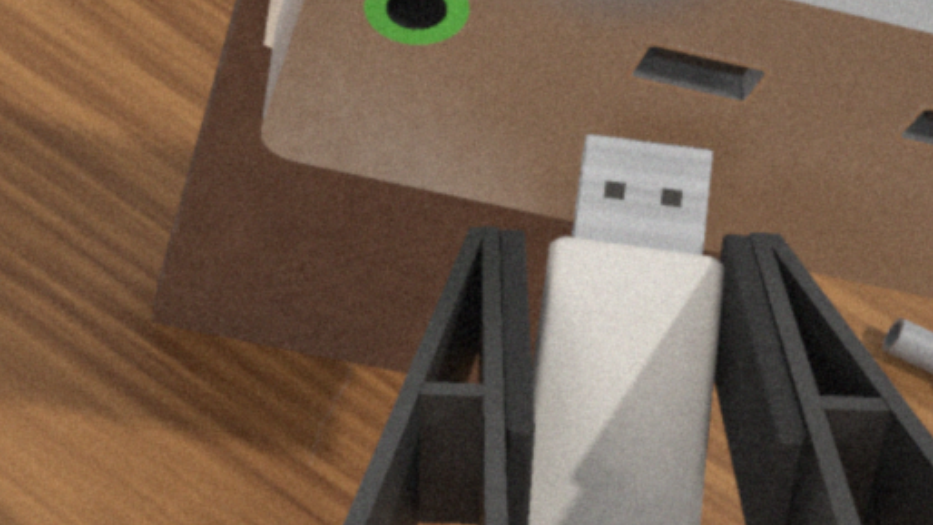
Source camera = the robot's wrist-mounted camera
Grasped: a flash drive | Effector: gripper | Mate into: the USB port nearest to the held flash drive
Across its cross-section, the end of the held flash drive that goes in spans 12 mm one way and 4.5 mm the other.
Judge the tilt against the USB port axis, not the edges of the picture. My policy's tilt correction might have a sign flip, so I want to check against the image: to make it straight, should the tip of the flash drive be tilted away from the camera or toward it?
The tip should be tilted away from the camera.
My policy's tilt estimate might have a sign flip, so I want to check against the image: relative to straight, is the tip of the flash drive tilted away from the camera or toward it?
The tip is tilted toward the camera.
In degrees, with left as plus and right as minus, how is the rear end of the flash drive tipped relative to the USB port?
+9°
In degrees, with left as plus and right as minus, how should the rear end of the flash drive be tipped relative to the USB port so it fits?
-9°
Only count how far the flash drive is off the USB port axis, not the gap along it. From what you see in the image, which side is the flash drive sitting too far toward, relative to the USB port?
The left
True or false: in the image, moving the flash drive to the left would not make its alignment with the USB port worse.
False
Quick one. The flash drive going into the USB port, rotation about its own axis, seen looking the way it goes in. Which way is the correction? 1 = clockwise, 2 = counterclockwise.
1
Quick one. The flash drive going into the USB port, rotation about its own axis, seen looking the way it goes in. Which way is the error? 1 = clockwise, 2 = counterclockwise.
2
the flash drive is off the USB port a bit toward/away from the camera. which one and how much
toward, 2.0 mm
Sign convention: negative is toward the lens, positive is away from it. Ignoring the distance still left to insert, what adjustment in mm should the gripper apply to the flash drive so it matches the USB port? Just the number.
2.0
